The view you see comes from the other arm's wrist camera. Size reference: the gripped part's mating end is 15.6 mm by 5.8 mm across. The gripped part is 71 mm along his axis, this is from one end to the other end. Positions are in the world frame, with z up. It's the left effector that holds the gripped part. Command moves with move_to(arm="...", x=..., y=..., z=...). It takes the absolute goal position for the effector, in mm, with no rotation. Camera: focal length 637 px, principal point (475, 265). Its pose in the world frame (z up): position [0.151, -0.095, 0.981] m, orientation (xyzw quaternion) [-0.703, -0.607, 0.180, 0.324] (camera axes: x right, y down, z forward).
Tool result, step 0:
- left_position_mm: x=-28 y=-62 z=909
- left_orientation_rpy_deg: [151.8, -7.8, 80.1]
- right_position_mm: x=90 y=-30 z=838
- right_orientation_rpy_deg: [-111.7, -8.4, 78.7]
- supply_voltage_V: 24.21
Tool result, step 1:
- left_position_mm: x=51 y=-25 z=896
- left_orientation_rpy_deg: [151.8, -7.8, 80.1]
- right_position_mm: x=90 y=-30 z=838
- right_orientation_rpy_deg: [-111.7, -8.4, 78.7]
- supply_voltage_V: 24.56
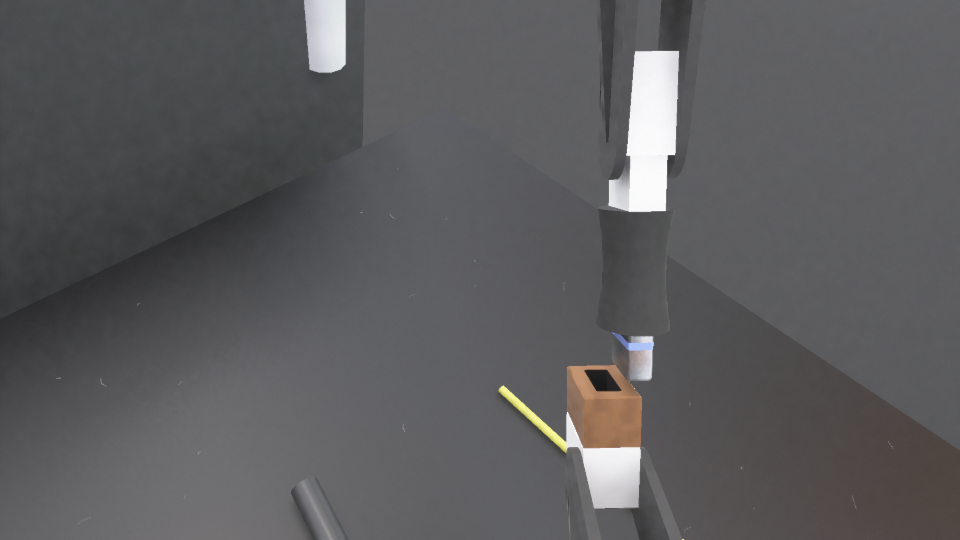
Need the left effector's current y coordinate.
-25 mm
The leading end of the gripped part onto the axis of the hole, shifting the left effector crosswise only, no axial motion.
move_to(arm="left", x=47, y=-30, z=893)
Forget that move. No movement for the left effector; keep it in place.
move_to(arm="left", x=51, y=-25, z=896)
